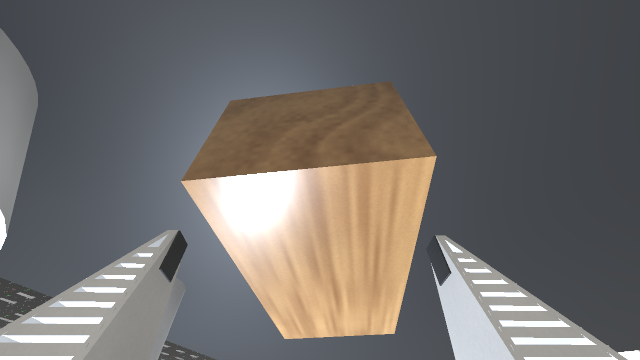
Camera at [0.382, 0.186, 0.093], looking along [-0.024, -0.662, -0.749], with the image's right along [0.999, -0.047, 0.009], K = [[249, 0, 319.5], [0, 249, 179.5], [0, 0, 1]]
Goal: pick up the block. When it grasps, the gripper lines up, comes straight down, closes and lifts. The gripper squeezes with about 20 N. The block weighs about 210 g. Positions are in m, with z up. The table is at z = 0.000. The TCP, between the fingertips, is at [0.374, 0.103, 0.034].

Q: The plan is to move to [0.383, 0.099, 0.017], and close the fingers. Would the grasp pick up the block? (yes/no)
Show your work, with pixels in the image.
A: Open fingertips: [221, 209] and [433, 214]
Their height above the table: 0.017 m
Way in: clear.
The fingers overlap it by 0.030 m from their tips.
Width at the pads: 0.063 m
Once gripped, the pads press on it about 10° from head-on.
Weight: about 210 g
Center of mass: [326, 237], 0.011 m horizontally from the middle of where it's gripped
The pads can hold that.
Answer: yes

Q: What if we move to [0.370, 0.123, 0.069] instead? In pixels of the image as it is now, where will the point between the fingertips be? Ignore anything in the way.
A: [281, 314]

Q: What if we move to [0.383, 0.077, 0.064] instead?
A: [334, 345]

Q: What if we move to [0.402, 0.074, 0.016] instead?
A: [366, 241]

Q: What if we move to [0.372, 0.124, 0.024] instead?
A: [299, 185]

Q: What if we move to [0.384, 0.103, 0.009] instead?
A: [331, 193]
